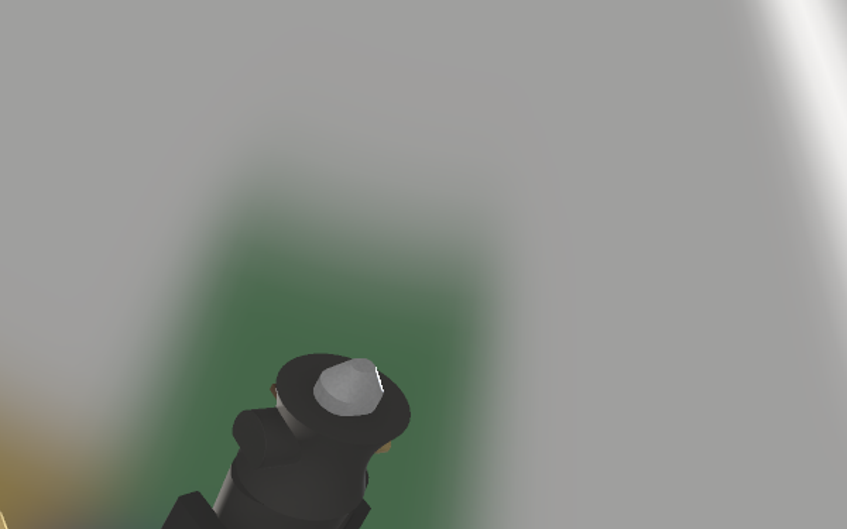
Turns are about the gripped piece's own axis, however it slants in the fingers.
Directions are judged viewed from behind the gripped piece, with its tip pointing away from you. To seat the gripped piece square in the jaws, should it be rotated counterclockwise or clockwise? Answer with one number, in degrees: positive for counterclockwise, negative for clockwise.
-9

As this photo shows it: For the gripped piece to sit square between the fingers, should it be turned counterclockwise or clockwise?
counterclockwise

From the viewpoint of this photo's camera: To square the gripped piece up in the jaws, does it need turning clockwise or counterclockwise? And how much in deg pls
9° counterclockwise
